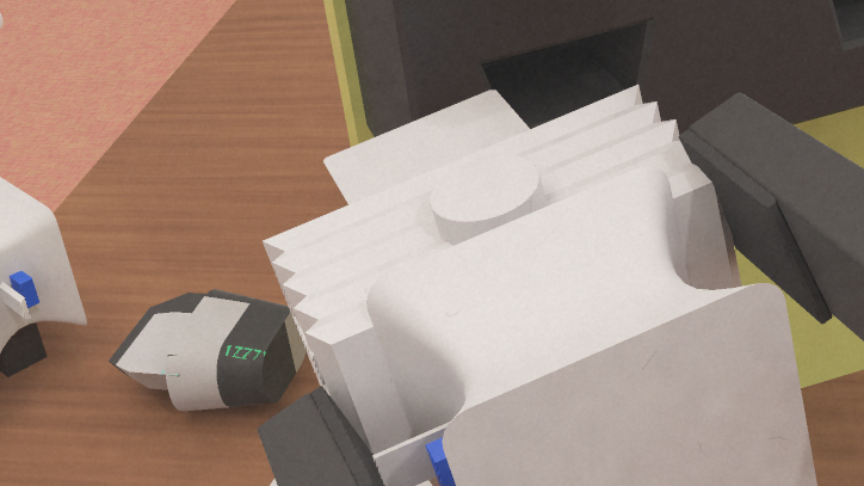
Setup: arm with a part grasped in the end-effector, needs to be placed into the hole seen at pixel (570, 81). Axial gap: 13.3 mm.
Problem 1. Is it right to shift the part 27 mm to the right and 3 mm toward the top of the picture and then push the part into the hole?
No. Turn the part 8° clockwise, as seen from its tail end. Then make that move, and slide it straight in.
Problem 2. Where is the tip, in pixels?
[418, 156]
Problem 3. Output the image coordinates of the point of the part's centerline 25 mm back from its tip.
[479, 242]
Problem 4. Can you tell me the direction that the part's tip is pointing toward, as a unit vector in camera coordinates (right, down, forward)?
[-0.30, -0.48, 0.83]
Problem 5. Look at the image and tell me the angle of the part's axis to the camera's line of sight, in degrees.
32
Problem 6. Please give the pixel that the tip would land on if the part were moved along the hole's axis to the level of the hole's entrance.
[393, 118]
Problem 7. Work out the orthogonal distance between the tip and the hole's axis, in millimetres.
27
